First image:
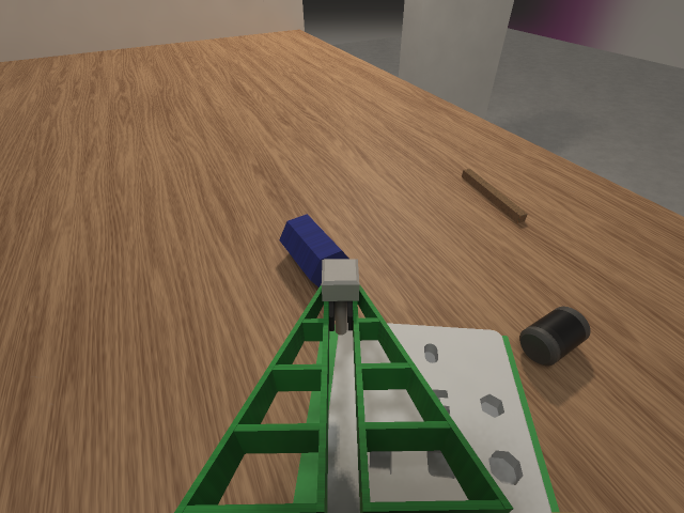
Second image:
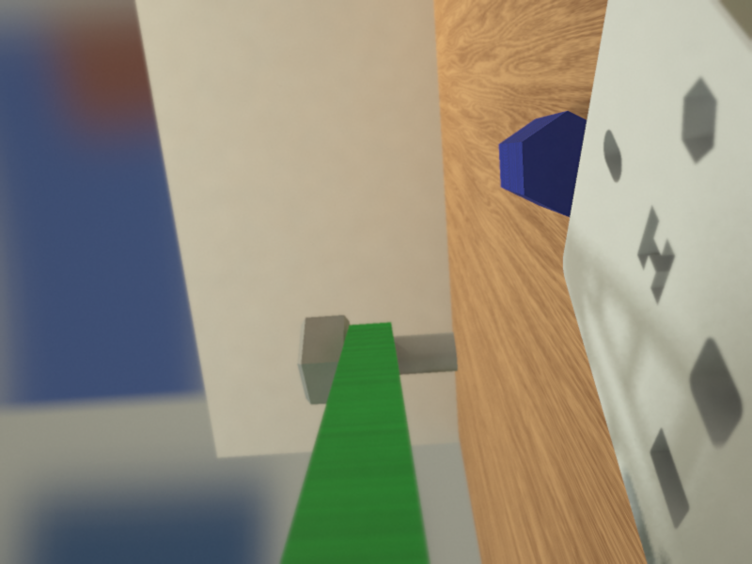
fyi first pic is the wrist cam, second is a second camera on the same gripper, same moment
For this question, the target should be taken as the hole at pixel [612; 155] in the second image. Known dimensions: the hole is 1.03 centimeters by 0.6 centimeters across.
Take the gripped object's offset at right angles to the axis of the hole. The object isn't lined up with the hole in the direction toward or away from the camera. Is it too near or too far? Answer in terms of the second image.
Too far
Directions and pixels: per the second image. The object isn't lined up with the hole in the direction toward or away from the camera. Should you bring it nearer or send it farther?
Nearer
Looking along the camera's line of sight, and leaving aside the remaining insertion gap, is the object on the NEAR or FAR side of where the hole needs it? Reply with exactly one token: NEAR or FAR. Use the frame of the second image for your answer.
FAR
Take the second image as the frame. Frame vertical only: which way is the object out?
Toward the bottom
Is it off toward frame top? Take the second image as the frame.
No
